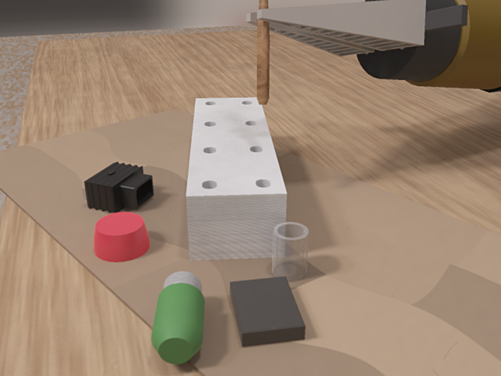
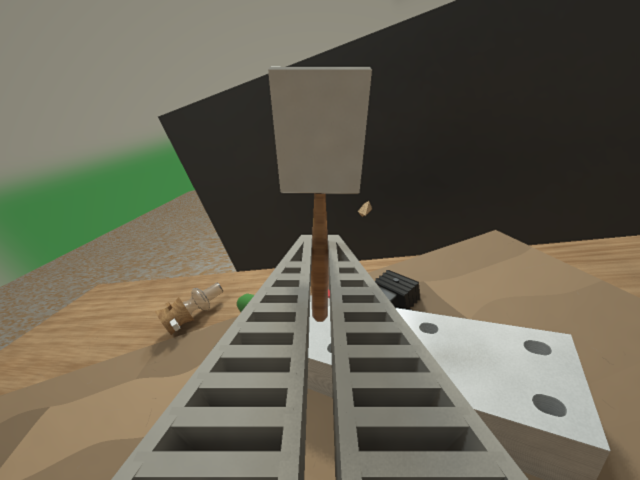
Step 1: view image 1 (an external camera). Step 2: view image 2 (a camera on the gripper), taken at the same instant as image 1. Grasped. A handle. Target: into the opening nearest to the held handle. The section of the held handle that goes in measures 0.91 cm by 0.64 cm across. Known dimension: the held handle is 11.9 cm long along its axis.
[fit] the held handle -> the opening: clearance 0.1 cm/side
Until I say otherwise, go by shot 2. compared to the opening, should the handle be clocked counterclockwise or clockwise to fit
clockwise
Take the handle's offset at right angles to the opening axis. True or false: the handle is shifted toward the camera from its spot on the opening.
True
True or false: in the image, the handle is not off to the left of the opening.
False
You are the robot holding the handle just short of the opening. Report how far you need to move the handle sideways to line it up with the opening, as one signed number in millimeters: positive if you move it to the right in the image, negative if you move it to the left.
+2.8 mm
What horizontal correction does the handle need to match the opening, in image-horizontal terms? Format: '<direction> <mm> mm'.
right 2.8 mm
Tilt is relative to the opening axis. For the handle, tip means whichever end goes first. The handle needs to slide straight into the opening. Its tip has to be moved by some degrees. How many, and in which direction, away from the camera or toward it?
13 degrees, toward the camera.
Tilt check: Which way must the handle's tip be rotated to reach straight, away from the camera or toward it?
The tip must be rotated 13° toward the camera.
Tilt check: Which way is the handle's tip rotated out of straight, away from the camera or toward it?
The tip is rotated 13° away from the camera.
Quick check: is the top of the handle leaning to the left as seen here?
No.
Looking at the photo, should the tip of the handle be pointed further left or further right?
It should be pointed further right.
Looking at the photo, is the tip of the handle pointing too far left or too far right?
It's pointing too far left.
